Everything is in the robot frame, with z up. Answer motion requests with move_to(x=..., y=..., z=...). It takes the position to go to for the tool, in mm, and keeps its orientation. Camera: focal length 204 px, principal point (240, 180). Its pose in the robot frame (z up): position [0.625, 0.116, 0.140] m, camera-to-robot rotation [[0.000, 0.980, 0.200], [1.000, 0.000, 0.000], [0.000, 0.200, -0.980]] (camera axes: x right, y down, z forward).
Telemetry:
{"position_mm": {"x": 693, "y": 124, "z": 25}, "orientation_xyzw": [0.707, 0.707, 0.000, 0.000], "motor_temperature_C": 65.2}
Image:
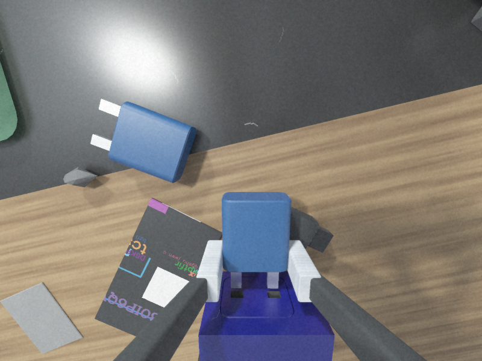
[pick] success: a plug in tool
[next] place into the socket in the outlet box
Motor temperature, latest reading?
65.2 C
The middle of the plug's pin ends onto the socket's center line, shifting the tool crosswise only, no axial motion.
move_to(x=693, y=125, z=28)
